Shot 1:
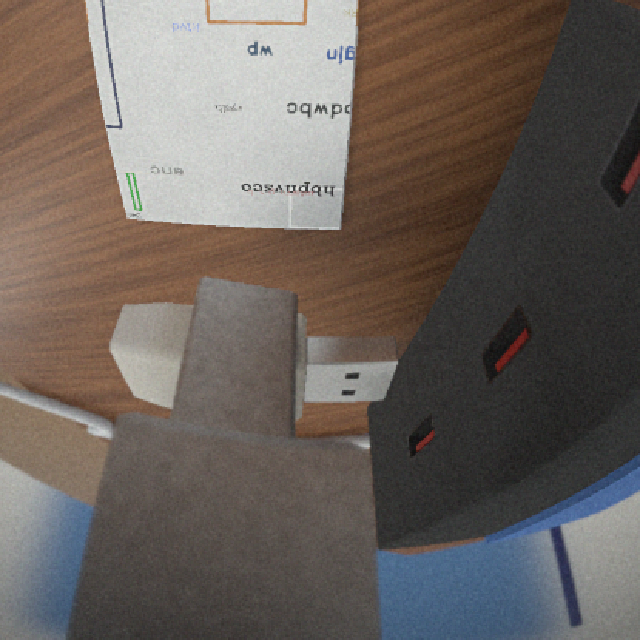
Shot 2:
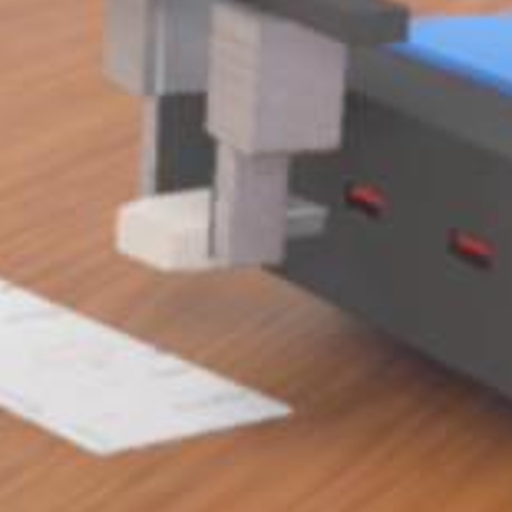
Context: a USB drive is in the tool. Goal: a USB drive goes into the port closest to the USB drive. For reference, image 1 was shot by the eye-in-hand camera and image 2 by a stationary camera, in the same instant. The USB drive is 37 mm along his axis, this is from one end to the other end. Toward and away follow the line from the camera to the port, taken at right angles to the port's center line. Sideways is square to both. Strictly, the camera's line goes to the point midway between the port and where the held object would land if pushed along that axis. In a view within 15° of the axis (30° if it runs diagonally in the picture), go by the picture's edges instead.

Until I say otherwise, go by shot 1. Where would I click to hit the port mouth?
(504, 346)

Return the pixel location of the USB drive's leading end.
(390, 369)

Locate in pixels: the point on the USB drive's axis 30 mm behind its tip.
(175, 360)

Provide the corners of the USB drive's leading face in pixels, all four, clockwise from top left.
(395, 334), (399, 362), (384, 401), (381, 375)

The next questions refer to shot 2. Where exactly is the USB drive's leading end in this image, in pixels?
(304, 212)

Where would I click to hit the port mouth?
(361, 200)

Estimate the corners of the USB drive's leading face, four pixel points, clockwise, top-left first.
(283, 192), (326, 208), (324, 232), (282, 216)

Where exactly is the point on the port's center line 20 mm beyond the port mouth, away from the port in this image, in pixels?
(271, 209)

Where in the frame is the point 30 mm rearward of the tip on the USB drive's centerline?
(175, 233)

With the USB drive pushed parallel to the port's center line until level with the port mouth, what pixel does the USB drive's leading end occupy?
(377, 204)

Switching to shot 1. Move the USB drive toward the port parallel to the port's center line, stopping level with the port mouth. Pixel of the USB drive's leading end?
(490, 367)

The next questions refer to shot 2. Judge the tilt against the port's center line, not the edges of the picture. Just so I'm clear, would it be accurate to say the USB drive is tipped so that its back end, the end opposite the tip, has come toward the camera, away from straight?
Yes

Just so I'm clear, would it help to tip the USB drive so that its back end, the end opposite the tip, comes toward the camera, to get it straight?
No

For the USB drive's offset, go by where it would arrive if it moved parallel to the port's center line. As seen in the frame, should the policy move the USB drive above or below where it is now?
Above

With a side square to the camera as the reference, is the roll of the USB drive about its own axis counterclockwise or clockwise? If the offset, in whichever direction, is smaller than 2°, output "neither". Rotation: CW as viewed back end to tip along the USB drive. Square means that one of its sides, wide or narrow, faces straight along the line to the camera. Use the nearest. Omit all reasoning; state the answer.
clockwise

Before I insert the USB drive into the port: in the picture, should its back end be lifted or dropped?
Lifted

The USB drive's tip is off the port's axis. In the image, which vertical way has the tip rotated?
Up

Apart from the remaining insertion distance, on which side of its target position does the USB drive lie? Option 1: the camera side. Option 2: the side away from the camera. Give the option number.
1

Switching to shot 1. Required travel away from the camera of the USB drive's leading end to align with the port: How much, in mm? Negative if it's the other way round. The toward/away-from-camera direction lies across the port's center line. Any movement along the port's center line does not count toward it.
-4.2

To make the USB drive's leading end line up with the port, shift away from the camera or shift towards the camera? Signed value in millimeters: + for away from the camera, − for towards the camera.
-4.2
